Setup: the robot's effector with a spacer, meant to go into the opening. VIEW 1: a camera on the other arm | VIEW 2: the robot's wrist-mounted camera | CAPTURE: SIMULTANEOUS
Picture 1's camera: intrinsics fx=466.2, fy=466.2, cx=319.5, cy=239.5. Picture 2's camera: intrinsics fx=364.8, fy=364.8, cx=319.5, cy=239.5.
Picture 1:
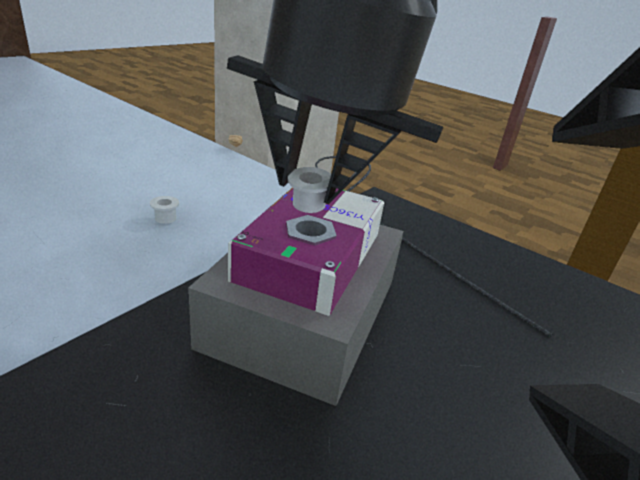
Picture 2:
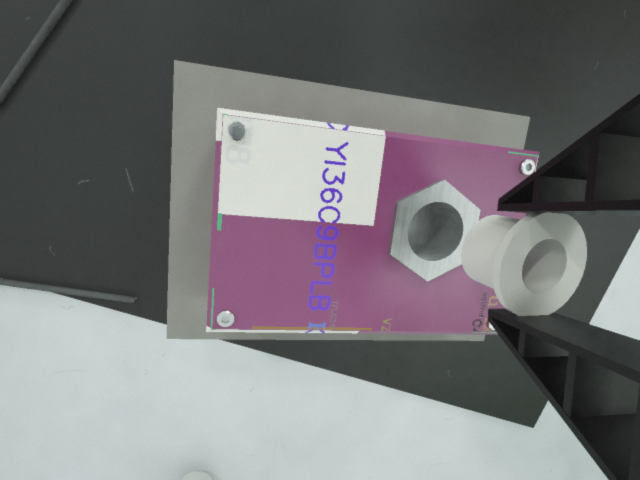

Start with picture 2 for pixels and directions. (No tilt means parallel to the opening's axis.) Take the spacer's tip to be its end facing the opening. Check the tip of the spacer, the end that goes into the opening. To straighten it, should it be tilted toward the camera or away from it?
Away from it
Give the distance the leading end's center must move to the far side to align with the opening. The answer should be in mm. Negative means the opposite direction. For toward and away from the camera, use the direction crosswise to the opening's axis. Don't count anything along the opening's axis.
-5.8
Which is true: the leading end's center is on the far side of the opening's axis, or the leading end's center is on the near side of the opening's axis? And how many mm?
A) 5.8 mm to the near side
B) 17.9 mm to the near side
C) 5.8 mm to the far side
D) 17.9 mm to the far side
C
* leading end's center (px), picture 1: (309,203)
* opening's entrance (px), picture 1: (311,228)
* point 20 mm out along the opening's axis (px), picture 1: (314,198)
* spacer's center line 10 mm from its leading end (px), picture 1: (310,188)
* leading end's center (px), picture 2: (490,249)
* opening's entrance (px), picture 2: (436,231)
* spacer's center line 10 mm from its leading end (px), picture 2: (520,259)
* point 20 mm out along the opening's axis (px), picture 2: (474,246)
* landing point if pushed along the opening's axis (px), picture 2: (452,235)
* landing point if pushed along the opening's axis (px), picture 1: (306,232)
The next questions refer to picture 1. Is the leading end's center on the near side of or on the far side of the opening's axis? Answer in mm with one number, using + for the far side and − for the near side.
-5.2
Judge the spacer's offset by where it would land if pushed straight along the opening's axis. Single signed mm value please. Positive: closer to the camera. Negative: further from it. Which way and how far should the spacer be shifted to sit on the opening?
-5.2
